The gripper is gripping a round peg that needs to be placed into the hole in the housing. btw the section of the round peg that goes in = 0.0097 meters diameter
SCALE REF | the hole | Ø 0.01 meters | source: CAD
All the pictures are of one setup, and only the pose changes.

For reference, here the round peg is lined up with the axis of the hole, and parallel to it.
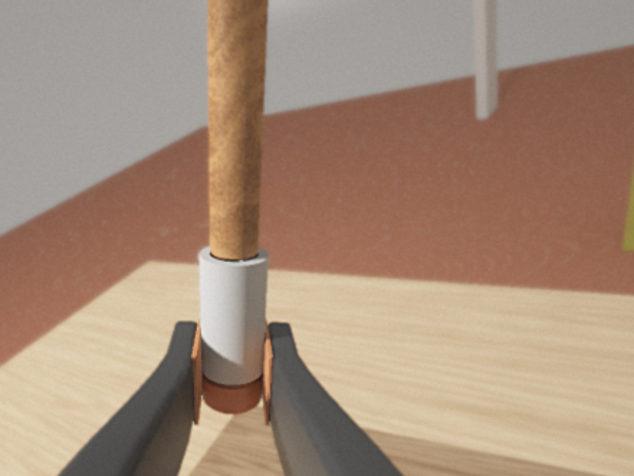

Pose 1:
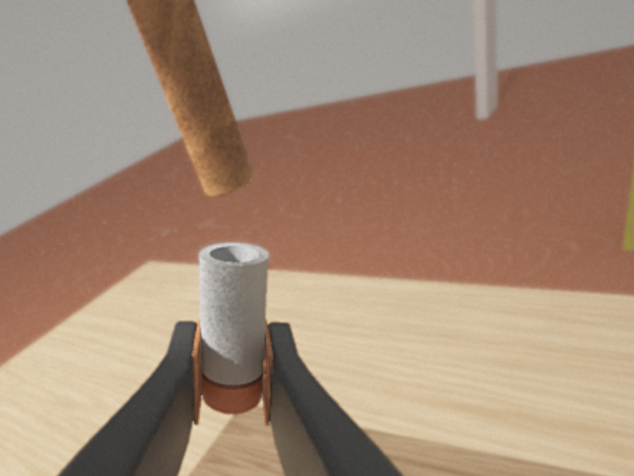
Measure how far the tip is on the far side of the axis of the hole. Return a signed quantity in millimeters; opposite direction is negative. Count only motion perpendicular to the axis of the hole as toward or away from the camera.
-1
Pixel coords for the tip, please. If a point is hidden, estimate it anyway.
(230, 185)
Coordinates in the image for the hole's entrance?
(234, 253)

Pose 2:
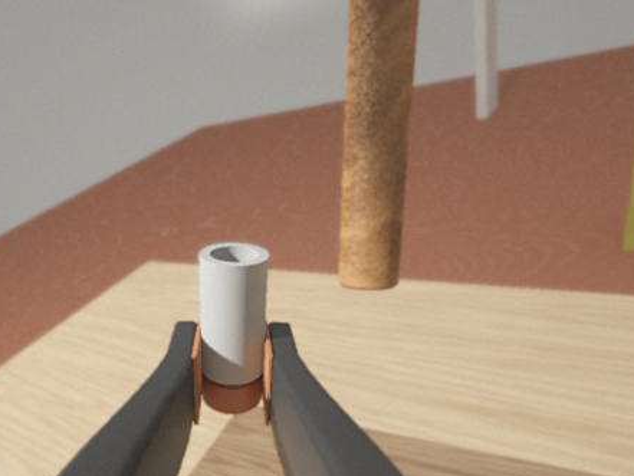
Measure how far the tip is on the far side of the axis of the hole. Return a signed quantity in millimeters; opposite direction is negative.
-15
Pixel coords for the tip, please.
(367, 285)
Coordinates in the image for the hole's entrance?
(234, 253)

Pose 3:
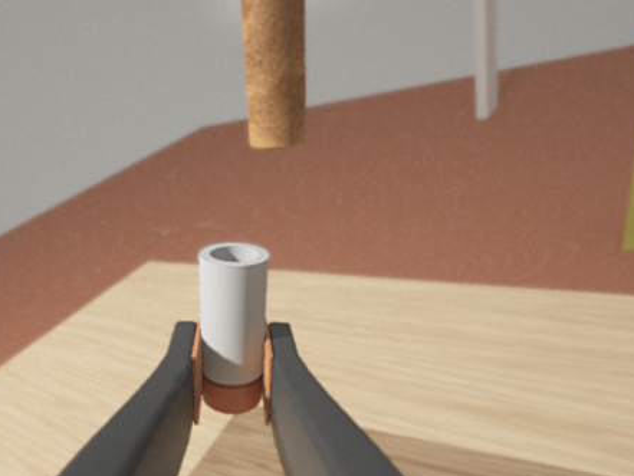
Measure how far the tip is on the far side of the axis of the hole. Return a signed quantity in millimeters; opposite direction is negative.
-4
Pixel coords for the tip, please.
(278, 145)
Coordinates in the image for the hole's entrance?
(234, 253)

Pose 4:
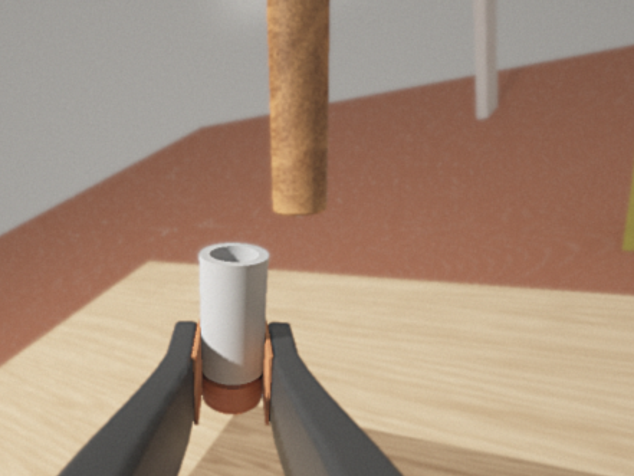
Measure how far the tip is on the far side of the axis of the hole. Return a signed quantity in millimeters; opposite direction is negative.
-5
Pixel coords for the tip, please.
(300, 211)
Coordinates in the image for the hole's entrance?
(234, 253)

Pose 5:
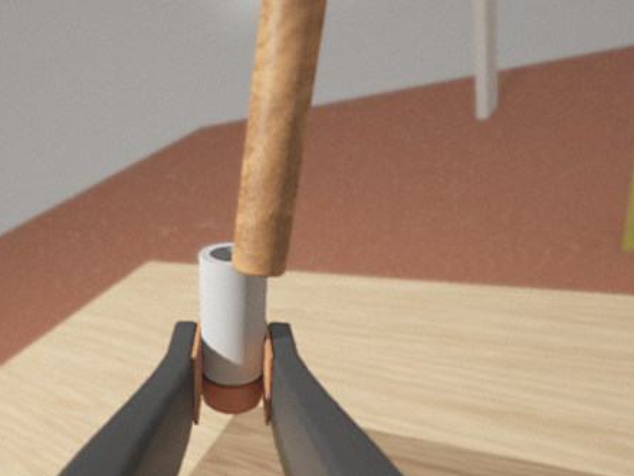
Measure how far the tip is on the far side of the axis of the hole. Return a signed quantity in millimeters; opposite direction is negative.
-12
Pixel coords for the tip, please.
(257, 271)
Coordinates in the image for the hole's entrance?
(234, 253)

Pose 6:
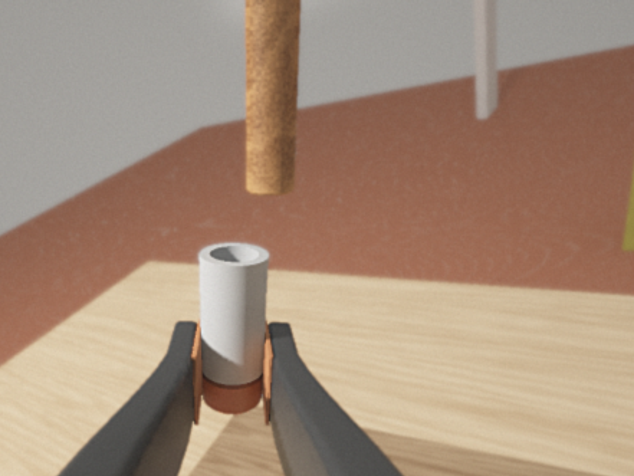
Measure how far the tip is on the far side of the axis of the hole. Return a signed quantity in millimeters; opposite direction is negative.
8
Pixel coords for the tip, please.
(270, 191)
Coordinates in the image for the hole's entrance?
(234, 253)
